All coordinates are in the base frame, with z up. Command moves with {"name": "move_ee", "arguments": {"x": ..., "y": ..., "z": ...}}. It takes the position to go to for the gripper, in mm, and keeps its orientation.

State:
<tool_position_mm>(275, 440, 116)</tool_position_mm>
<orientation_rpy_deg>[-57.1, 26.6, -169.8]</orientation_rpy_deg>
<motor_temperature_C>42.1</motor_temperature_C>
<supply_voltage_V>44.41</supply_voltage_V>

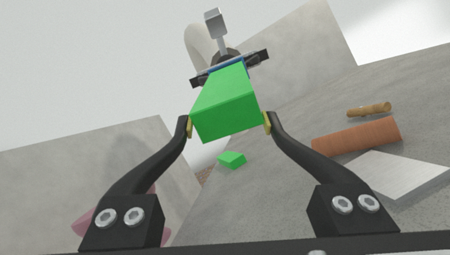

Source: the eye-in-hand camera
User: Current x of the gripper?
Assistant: 275 mm
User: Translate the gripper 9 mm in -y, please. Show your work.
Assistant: Now at (275, 440, 116)
Move by (0, -9, 0)
x: 275 + 0 = 275
y: 440 - 9 = 431
z: 116 + 0 = 116
=> {"name": "move_ee", "arguments": {"x": 275, "y": 431, "z": 116}}
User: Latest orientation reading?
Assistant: [-57.1, 26.6, -169.8]
